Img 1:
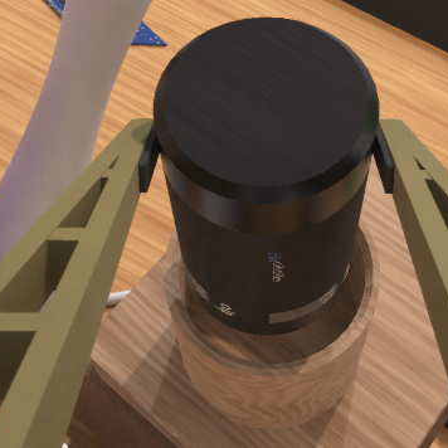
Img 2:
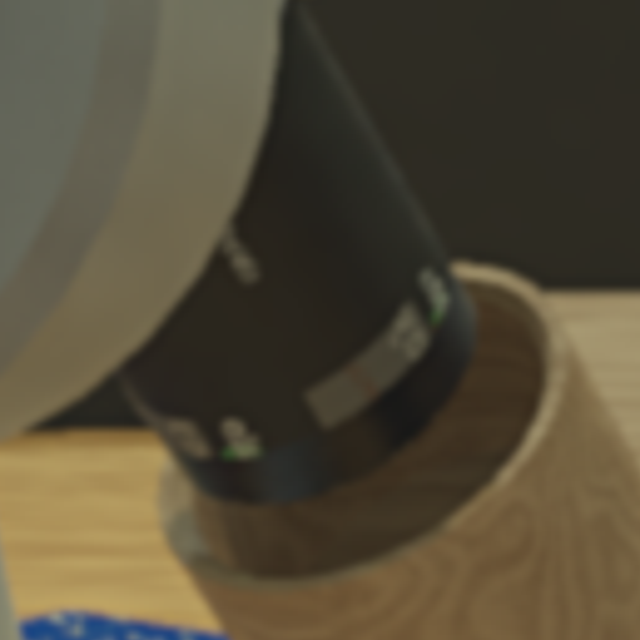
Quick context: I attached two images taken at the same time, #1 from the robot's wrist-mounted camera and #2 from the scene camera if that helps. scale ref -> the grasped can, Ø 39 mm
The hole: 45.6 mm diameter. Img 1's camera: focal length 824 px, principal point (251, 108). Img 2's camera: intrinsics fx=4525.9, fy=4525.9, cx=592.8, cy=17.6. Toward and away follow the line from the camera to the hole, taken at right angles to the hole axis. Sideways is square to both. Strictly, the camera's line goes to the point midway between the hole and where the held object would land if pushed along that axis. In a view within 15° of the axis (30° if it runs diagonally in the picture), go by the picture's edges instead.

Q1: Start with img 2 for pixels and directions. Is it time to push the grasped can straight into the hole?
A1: Yes. It's lined up and straight, so slide it straight in.
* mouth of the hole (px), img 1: (271, 267)
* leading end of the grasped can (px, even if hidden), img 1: (267, 257)
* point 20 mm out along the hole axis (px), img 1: (272, 230)
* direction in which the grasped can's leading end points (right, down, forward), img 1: [0.02, 0.56, 0.82]
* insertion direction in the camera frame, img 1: [0.01, 0.57, 0.82]
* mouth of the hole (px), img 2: (360, 423)
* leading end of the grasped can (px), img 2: (330, 393)
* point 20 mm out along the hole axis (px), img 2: (286, 301)
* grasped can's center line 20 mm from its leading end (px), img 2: (255, 269)
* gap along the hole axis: 5.8 mm
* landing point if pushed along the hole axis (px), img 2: (351, 428)
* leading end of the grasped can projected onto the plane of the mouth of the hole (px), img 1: (267, 267)
